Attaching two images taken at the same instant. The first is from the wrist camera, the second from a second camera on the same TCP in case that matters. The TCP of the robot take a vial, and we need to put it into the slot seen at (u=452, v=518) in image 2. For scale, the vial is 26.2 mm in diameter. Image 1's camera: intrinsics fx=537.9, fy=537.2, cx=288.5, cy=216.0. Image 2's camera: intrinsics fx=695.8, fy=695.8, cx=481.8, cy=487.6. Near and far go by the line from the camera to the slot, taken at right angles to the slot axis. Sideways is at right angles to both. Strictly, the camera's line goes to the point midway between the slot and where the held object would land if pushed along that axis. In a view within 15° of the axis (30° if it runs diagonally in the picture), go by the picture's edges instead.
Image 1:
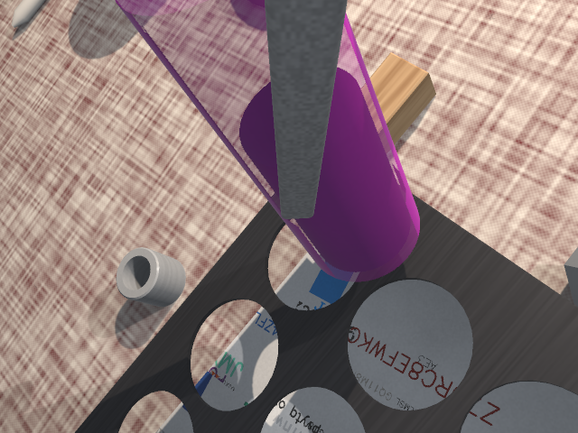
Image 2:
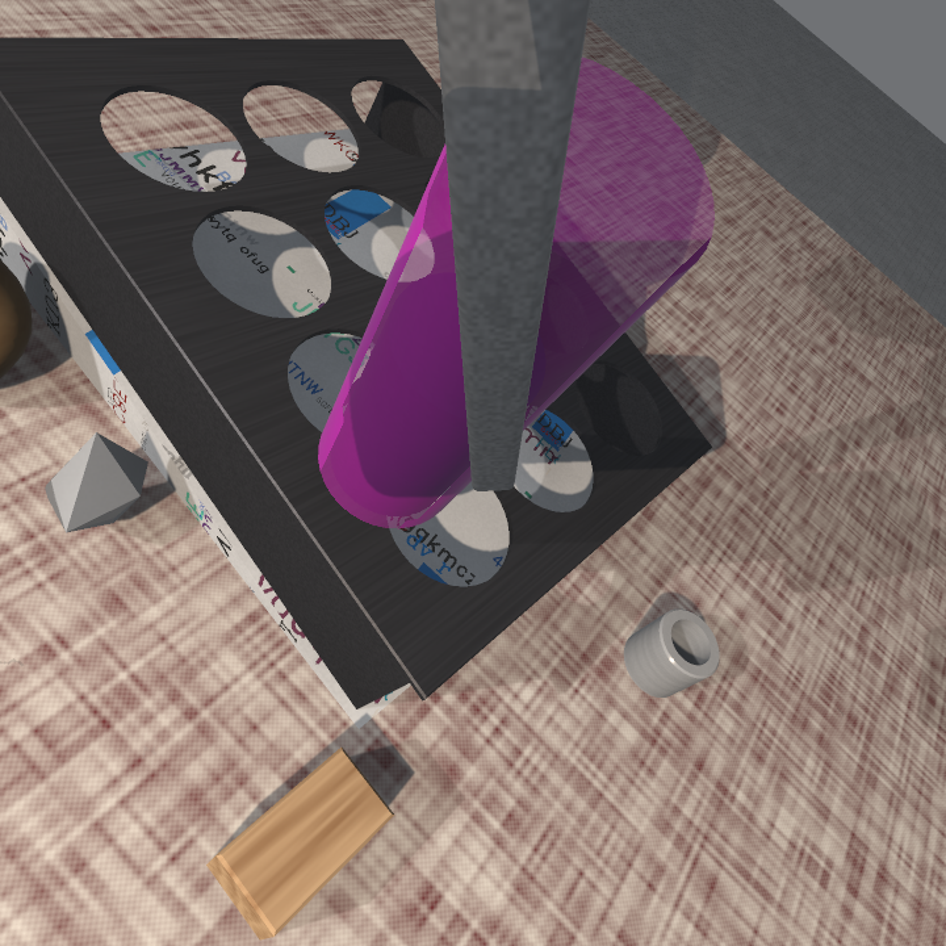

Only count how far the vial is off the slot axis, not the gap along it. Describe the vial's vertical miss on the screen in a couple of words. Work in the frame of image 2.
Too far up
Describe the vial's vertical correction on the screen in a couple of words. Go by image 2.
Move it down
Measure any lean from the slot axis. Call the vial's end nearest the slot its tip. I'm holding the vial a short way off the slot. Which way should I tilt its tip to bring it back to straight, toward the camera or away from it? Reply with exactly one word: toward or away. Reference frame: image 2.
toward
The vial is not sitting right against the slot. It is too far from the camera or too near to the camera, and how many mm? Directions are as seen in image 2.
Too near to the camera, by 10.1 mm.
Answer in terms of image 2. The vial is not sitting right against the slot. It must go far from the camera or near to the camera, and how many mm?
Far from the camera, by 10.1 mm.
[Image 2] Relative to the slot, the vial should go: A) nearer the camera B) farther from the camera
B
